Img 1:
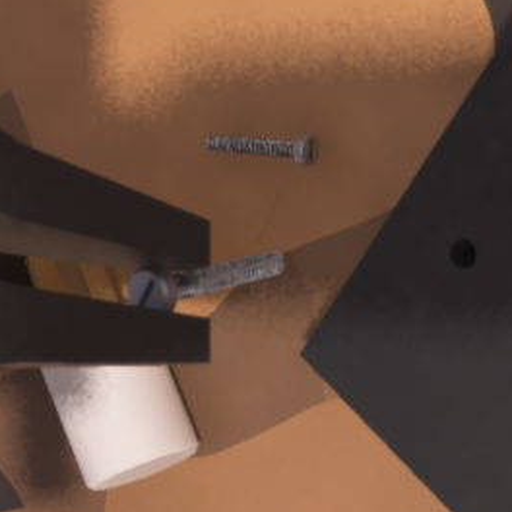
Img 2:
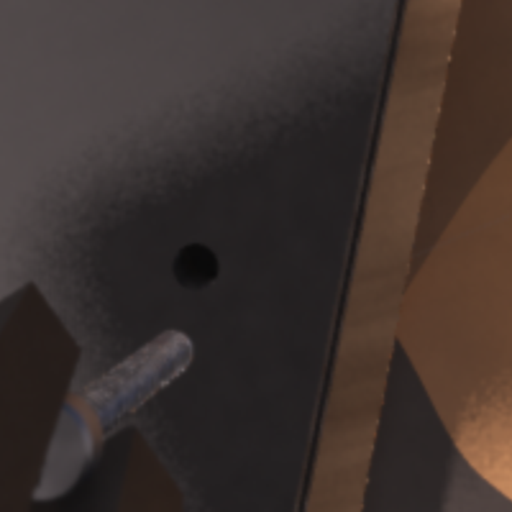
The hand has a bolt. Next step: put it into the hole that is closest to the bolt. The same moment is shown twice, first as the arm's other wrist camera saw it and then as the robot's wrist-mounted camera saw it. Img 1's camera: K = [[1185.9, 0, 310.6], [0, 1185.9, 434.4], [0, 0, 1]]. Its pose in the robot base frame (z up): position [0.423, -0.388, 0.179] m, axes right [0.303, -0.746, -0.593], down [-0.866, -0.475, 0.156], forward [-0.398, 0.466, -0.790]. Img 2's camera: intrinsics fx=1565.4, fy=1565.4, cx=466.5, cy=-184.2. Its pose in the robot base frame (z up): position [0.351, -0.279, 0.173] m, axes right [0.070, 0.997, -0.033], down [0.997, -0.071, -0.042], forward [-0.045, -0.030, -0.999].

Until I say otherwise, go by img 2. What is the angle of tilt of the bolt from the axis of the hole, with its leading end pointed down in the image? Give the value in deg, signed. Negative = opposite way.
+4

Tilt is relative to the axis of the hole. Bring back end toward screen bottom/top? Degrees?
Toward screen bottom, 4°

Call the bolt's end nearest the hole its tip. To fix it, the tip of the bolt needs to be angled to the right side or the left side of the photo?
It needs to be angled to the left side.

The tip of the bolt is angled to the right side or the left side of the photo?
It is angled to the right side.

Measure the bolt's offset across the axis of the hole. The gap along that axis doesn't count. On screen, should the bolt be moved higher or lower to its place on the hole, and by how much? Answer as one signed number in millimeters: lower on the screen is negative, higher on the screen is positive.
-2.9 mm

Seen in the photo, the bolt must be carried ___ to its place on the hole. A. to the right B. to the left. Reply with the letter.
B

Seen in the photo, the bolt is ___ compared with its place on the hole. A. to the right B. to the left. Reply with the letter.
A
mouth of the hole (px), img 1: [463, 253]
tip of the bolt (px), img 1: [275, 262]
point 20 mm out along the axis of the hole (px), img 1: [388, 259]
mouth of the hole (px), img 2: [195, 267]
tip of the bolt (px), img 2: [173, 351]
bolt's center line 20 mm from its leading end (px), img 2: [69, 429]
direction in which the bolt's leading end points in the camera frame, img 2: [0.12, 0.11, 0.99]
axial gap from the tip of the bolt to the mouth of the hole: 35.9 mm
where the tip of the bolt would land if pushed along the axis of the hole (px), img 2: [258, 236]
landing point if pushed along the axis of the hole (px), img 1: [424, 252]
